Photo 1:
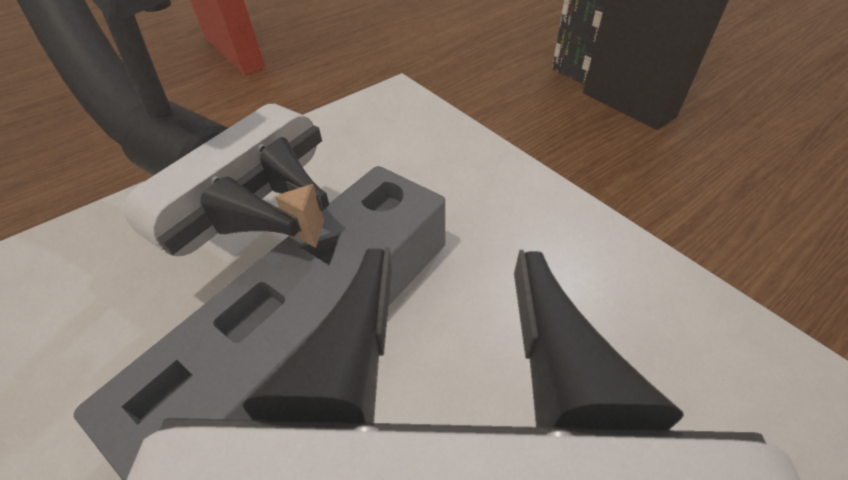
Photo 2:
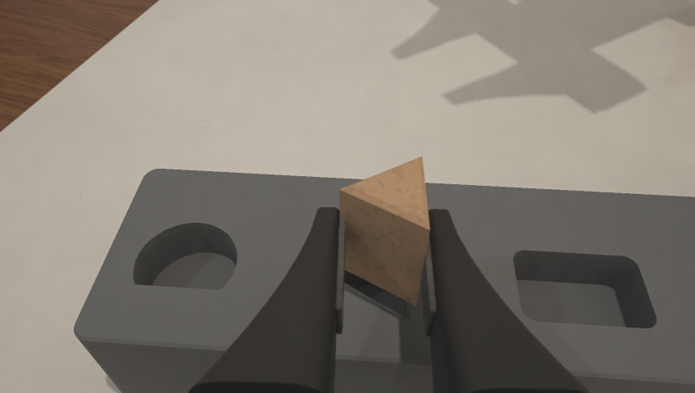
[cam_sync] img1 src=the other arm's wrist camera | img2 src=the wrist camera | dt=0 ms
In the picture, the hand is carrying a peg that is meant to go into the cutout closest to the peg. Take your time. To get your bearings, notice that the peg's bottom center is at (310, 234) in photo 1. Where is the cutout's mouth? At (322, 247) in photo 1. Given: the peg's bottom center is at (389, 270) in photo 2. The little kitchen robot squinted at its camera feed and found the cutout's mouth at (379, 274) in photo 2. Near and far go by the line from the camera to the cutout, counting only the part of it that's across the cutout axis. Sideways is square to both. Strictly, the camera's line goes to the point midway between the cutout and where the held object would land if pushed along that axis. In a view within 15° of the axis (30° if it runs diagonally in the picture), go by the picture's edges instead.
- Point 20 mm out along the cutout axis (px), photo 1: (315, 224)
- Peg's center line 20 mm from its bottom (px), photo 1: (301, 210)
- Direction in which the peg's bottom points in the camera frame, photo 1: [0.04, 0.66, 0.75]
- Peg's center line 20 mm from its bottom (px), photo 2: (394, 220)
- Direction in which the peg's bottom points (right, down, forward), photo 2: [0.00, 0.67, 0.74]
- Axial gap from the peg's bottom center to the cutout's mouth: 9.8 mm
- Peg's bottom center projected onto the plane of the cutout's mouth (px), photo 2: (387, 291)
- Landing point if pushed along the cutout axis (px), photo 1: (314, 245)

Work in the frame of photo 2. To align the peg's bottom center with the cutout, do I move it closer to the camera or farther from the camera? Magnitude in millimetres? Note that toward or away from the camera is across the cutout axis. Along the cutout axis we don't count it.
5.2 mm farther

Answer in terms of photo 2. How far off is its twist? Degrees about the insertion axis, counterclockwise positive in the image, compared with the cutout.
+3
